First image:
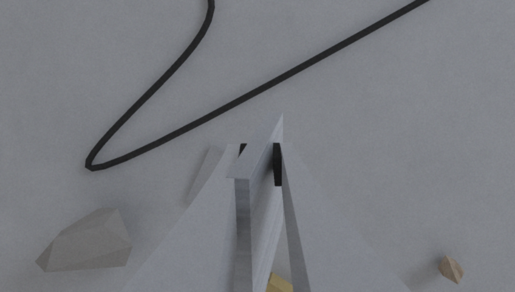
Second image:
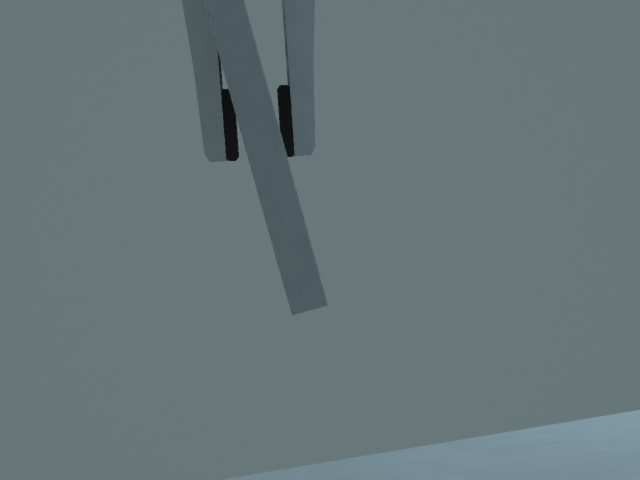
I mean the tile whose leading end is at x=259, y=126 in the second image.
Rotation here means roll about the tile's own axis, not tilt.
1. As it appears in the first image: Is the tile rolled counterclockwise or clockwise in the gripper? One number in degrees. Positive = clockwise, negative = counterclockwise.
+11
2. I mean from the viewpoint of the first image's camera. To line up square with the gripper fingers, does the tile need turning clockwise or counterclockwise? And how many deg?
11° counterclockwise
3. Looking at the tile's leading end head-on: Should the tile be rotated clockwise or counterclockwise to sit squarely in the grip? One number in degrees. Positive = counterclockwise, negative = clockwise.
-11
